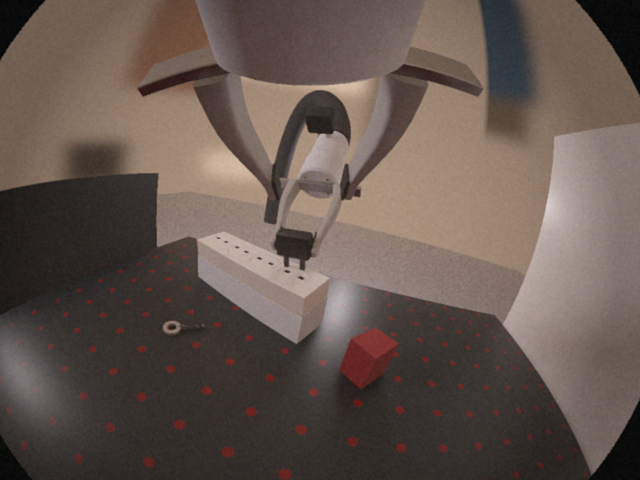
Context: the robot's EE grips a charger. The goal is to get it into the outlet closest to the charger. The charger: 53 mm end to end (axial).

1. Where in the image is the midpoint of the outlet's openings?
[294, 274]

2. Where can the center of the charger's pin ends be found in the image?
[294, 268]

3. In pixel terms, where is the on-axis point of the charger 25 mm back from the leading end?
[294, 251]

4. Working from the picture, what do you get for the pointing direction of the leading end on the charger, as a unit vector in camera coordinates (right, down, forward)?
[-0.03, 0.86, 0.51]

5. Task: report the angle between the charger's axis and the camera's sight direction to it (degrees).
54

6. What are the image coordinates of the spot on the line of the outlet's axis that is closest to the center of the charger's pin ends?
[294, 274]

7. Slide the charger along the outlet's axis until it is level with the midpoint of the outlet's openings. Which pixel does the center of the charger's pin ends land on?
[294, 268]

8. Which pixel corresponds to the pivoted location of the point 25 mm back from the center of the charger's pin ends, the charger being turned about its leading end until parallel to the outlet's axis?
[296, 250]

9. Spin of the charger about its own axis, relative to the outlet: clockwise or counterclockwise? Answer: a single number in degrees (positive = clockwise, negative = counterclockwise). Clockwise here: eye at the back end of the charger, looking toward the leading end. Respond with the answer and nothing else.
-18

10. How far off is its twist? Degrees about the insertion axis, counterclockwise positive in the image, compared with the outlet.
+18

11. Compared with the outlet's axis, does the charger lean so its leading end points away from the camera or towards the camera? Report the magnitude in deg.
7° away

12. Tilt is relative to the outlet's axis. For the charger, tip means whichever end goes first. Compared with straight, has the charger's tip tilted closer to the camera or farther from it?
Farther from the camera.

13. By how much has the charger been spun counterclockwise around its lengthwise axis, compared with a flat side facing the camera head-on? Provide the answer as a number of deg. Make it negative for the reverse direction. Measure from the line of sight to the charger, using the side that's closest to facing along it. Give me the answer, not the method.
-20

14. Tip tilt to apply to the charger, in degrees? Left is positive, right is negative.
+5°

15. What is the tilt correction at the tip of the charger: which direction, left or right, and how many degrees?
Left, 5°

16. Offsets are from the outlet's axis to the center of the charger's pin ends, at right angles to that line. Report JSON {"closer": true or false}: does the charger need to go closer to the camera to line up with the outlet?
{"closer": true}

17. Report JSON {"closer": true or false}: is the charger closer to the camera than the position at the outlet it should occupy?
{"closer": false}
